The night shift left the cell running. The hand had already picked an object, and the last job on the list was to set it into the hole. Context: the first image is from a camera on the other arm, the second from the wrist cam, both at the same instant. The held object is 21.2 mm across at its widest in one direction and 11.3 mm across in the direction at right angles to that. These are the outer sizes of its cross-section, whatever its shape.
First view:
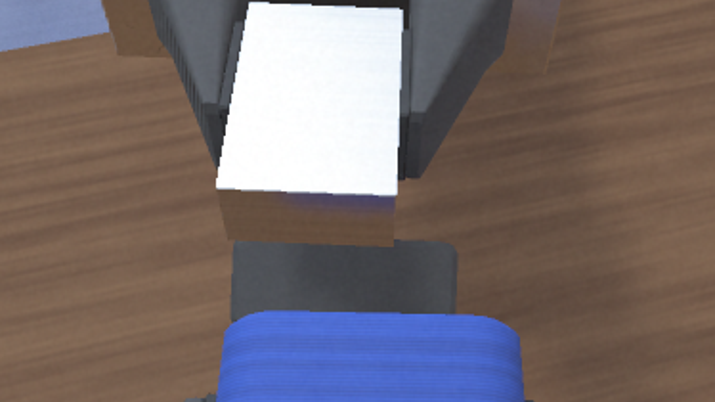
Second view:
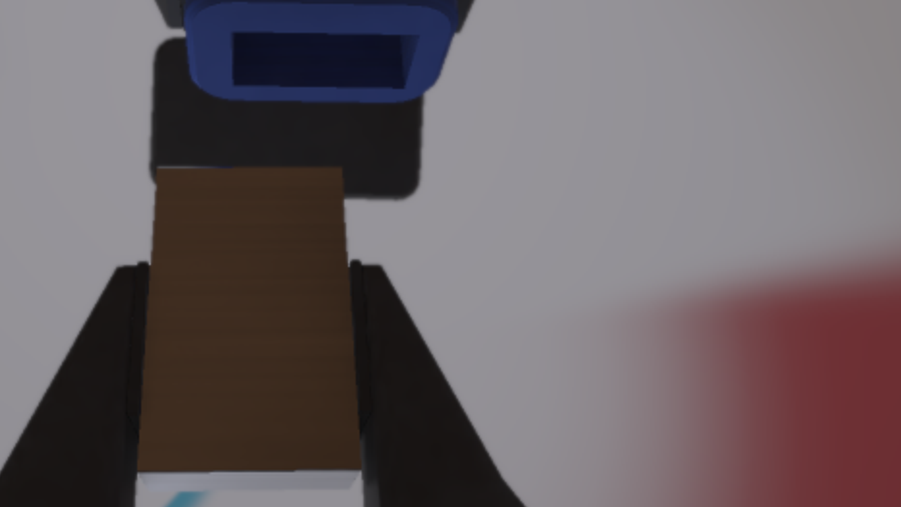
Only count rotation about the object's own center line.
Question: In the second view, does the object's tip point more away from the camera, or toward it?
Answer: Away

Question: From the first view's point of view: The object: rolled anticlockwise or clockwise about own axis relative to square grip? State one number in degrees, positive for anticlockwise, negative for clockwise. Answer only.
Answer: 0

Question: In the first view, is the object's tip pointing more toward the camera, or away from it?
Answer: Toward
